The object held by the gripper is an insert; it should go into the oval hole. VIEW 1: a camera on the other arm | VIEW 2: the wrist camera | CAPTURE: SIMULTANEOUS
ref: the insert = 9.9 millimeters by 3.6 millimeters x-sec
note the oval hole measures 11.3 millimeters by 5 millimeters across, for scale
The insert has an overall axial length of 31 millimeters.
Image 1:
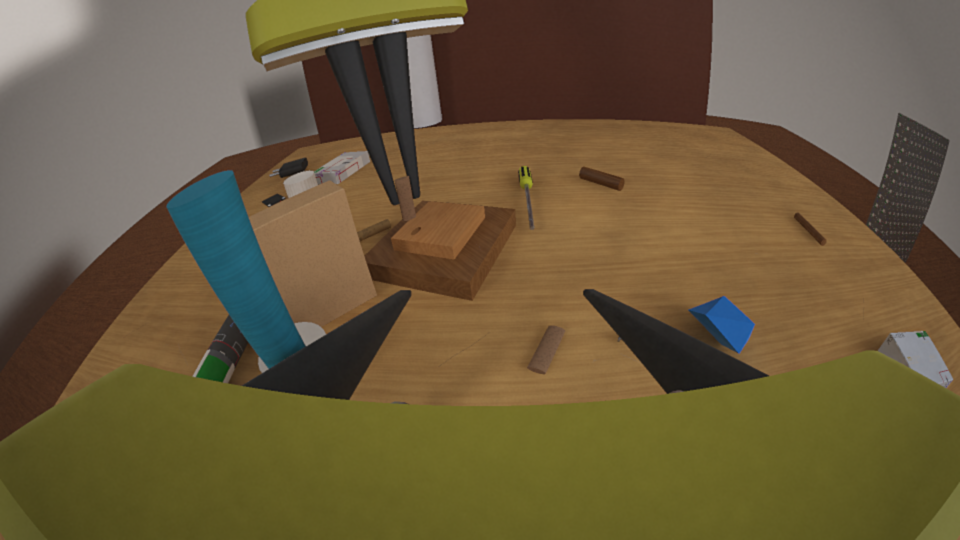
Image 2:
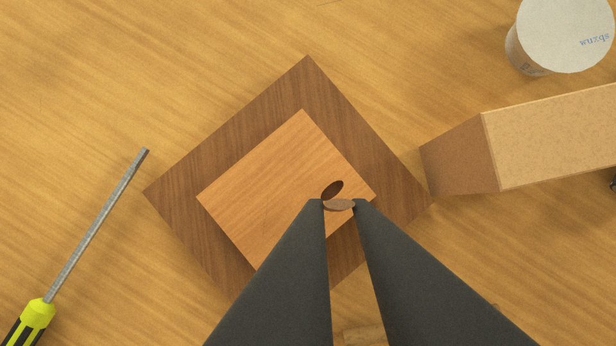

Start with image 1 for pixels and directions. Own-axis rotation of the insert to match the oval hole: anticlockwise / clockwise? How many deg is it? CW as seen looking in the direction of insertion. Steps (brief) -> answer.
Across its tip, its midline runs from (403, 220) to (415, 216)
Matched to the oval hole, that would run from (406, 222) to (412, 215)
So it's rolled about 40° clockwise
Final answer: 40° anticlockwise
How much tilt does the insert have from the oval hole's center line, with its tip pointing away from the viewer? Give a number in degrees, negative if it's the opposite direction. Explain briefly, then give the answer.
Tip at (409, 218)
30 mm back along its center line: (401, 179)
If it were straight, that would be at (401, 178)
The difference has a component of 0.6 px toward the viewer
At about 0.53 px/mm, that's 0.6 / 0.53 = 1.1 mm
Its tail end leans asin(1.1 / 30) = 2° that way, so its tip points away from the viewer
Final answer: 2
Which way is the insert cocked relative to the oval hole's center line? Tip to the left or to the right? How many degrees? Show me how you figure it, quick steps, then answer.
Tip at (409, 218)
30 mm back along its center line: (401, 179)
If it were straight, that would be at (401, 178)
The difference has a component of 0.4 px to the right
At about 1.54 px/mm, that's 0.4 / 1.54 = 0.3 mm
Its tail end leans asin(0.3 / 30) = 1° that way, so its tip points to the left
Final answer: 1° left
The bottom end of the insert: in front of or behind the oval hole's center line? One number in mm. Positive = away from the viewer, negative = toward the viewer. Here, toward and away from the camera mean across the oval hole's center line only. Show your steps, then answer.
Tip at (409, 218), oval hole at (415, 231)
Gap along the axis ≈ 7.2 mm
Pushed straight in, it lands at (411, 227)
Its miss has a component of 4.3 px away from the viewer
Scale that way ≈ 0.69 px/mm
Offset = 4.3 / 0.69 = 6.2 mm
Final answer: 6.2
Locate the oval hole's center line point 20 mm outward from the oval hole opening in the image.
(410, 205)
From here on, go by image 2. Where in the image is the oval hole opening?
(332, 190)
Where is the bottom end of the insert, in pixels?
(335, 207)
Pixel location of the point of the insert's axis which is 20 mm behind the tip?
(337, 205)
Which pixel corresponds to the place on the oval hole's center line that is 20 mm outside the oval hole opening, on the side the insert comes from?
(334, 188)
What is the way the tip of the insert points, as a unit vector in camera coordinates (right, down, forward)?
[0.02, 0.11, 0.99]
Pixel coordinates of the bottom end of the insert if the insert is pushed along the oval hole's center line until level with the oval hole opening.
(334, 207)
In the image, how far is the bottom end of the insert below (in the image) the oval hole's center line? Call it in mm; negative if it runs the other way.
6.6
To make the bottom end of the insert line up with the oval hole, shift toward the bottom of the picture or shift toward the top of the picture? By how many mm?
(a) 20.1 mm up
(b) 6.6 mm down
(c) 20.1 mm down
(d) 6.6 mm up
d
